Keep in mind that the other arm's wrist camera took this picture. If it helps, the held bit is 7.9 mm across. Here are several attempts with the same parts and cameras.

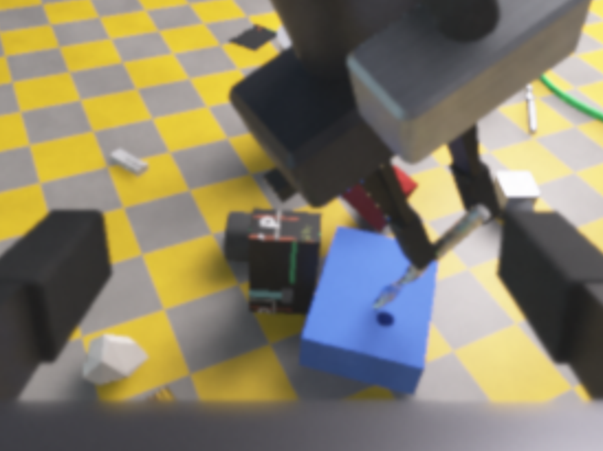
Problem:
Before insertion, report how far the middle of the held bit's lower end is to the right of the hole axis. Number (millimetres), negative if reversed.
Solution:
-5.9
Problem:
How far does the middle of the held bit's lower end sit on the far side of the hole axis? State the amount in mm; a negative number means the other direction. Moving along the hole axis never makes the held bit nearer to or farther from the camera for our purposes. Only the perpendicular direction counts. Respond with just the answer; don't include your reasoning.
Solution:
6.0
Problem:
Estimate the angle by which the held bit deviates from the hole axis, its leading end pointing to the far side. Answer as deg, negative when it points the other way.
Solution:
-11
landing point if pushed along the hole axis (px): [375, 306]

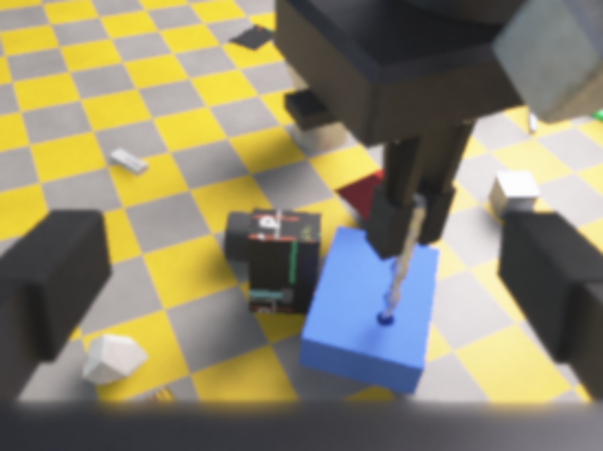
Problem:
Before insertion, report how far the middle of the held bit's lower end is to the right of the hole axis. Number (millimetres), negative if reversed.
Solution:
0.0
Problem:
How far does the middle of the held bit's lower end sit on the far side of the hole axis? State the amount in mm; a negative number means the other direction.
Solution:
0.0
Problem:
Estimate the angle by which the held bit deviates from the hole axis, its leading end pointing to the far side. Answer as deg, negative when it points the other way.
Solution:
0
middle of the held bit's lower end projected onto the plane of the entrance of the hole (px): [385, 319]

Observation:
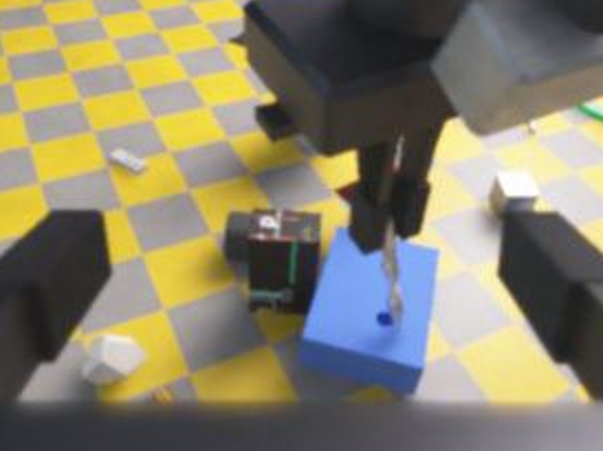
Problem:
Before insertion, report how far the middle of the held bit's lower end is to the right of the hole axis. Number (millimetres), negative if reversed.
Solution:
6.5
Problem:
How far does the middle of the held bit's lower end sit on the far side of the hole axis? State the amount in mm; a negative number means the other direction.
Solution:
-5.7
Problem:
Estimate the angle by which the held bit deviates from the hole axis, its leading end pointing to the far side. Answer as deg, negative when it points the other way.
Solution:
-18
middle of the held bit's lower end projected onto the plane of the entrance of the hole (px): [396, 332]

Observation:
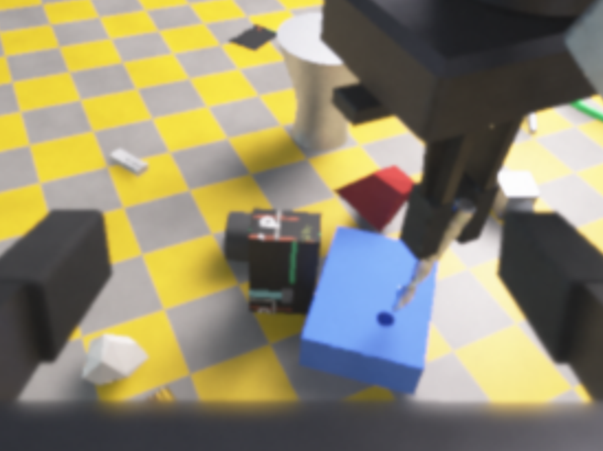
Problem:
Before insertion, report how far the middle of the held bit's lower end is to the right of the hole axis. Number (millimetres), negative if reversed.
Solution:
3.4
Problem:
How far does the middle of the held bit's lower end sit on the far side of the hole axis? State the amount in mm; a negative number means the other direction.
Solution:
1.8
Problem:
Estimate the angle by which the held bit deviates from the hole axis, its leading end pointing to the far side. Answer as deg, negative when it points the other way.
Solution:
0
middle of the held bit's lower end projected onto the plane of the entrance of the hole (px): [393, 318]

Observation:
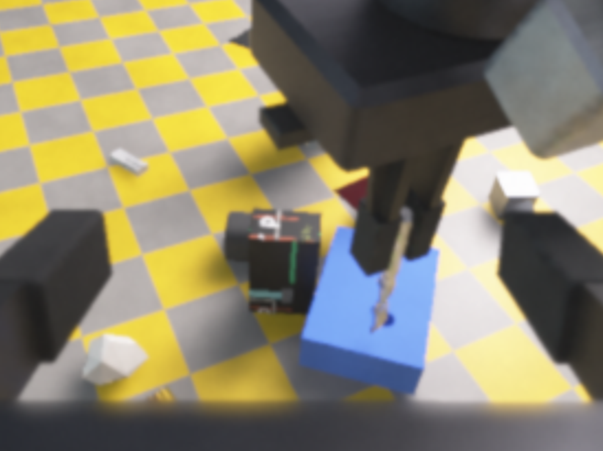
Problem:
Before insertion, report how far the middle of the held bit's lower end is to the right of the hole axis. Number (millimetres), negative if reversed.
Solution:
-3.6
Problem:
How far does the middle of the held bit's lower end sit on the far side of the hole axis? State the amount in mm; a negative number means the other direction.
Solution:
-12.6
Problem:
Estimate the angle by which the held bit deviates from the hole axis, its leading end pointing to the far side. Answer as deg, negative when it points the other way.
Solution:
0
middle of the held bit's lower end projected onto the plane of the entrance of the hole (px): [372, 338]

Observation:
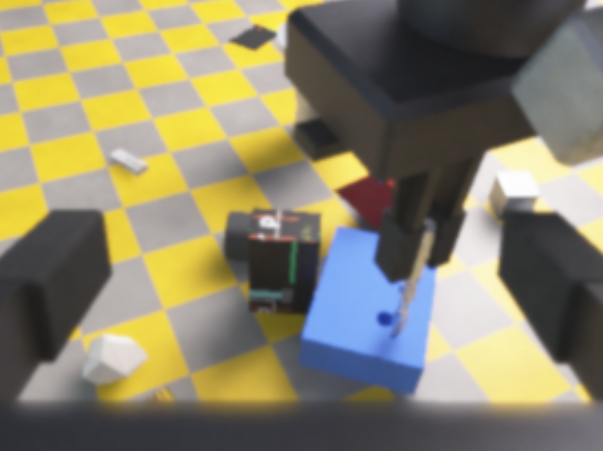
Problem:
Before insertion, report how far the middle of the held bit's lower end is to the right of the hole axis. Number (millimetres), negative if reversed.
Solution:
5.9
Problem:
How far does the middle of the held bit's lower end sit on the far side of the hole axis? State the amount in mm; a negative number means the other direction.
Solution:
-6.1
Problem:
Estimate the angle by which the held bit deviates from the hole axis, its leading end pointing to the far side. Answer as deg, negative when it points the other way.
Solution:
0
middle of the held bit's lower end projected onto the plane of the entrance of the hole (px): [394, 333]

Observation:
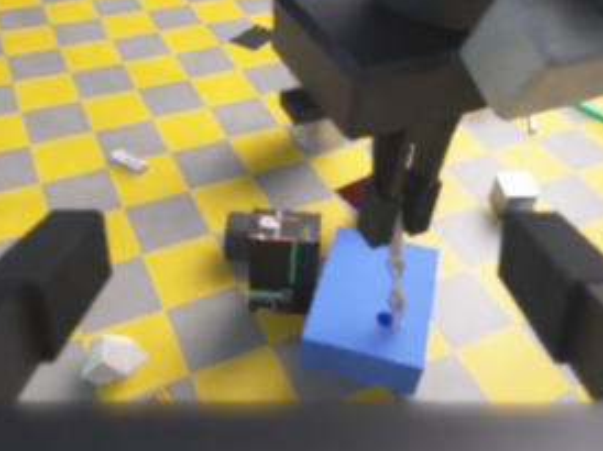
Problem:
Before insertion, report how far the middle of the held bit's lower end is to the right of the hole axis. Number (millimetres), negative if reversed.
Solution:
5.9
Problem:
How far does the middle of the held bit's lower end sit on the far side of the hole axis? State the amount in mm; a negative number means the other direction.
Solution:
-3.1
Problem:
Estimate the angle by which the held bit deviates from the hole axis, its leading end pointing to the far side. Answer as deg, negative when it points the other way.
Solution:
-21
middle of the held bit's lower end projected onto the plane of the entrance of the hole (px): [396, 327]

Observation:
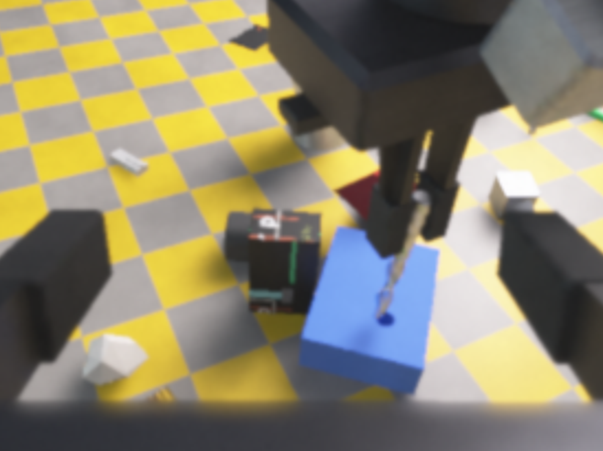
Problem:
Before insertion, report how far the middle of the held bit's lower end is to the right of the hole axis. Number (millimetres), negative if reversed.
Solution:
-4.0
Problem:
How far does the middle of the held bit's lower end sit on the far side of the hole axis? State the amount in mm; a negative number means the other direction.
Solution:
-2.8
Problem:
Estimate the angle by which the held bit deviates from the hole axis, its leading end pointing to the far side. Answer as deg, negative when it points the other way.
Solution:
-4
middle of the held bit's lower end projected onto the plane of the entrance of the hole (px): [375, 321]
